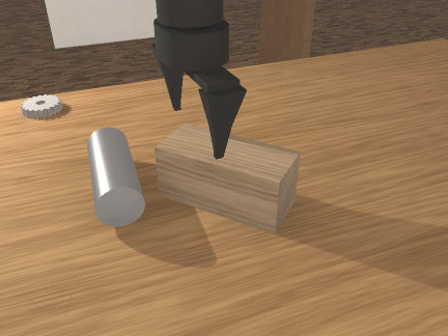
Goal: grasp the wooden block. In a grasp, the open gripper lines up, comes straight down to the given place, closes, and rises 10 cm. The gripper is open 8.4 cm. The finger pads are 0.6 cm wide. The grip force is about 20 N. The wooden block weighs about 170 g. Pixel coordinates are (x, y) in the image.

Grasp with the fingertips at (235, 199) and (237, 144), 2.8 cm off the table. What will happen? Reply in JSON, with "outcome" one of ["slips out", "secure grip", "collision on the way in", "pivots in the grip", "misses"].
{"outcome": "secure grip"}
